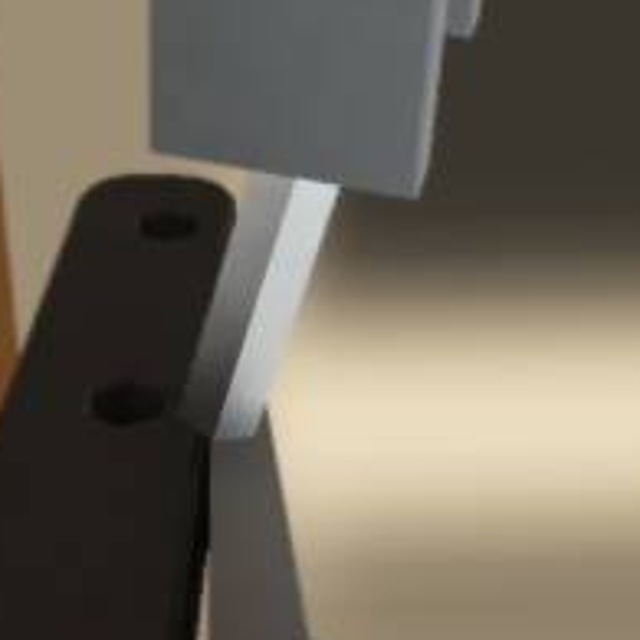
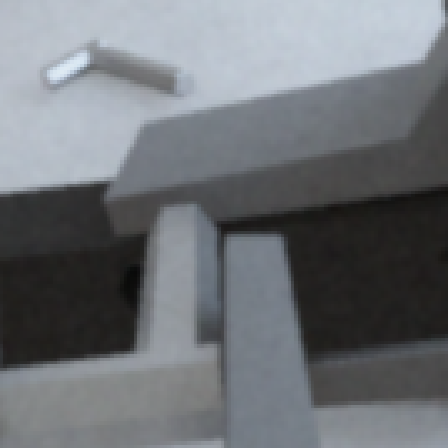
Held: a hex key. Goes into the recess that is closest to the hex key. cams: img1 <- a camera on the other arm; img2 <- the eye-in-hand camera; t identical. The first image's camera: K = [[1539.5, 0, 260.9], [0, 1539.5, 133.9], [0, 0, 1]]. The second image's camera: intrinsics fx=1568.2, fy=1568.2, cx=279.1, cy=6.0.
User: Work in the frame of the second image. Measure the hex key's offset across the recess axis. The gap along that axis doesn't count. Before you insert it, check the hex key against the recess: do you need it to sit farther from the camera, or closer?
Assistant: Farther

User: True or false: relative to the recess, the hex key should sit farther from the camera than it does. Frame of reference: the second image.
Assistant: True

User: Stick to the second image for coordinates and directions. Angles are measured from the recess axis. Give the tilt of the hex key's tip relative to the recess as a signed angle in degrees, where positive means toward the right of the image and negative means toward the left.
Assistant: -4°

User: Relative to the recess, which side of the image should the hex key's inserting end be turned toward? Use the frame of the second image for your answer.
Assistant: Right

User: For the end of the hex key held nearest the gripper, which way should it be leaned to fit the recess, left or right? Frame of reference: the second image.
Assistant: left

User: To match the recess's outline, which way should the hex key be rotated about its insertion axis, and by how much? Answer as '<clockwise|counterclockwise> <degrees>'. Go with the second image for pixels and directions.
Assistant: counterclockwise 4

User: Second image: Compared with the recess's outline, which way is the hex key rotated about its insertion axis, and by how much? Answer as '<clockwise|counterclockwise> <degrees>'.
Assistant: clockwise 4

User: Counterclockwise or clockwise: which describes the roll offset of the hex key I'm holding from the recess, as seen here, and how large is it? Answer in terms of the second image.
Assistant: Clockwise, 4°.

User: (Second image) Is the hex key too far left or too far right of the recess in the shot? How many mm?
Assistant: Right, 2 mm

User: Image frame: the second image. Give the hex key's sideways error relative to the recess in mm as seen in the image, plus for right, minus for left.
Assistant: +2 mm

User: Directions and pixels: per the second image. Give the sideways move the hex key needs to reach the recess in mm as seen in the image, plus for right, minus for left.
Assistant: -2 mm

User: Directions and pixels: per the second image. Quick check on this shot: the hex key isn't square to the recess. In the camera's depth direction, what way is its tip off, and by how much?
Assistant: Away from the camera, 18°

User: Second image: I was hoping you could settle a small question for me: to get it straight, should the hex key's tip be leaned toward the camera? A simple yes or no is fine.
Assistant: Yes

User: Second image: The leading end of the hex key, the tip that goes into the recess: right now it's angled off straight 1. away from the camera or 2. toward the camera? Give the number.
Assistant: 1
